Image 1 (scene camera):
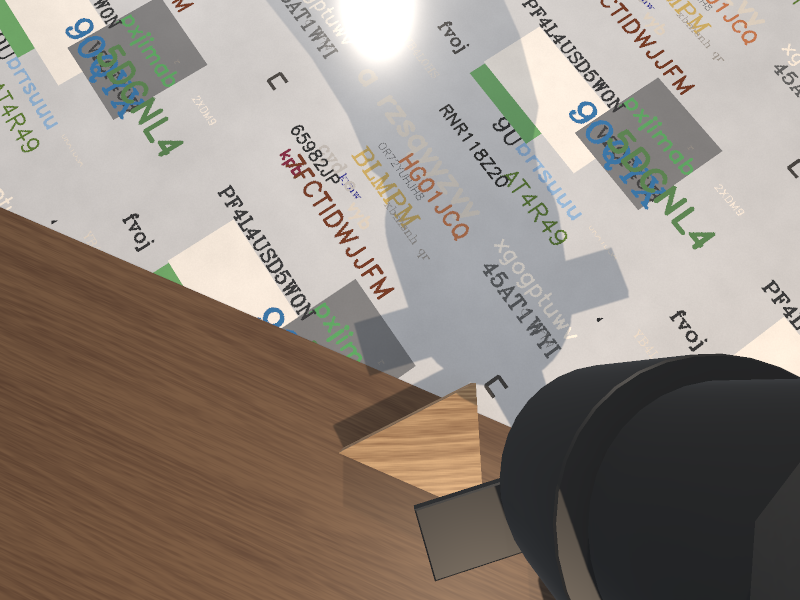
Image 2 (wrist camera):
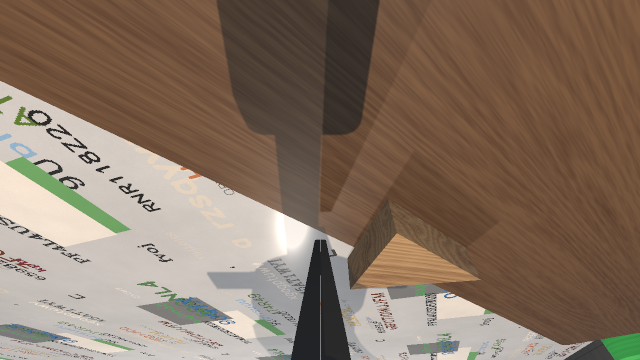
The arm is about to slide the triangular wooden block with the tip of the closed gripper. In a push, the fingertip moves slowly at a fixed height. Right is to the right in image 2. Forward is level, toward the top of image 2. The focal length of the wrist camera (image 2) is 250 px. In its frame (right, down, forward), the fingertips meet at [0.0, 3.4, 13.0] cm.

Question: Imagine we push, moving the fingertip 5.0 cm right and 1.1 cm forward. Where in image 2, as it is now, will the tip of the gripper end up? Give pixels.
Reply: [422, 232]

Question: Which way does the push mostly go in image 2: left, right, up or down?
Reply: right

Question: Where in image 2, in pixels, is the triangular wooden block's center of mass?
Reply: [404, 253]

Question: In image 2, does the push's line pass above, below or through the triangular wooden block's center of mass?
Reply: Above it

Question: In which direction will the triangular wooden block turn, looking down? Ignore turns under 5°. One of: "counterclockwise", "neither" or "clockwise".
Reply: clockwise

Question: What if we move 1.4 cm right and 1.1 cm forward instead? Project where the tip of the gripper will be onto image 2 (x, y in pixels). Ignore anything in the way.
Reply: [349, 232]
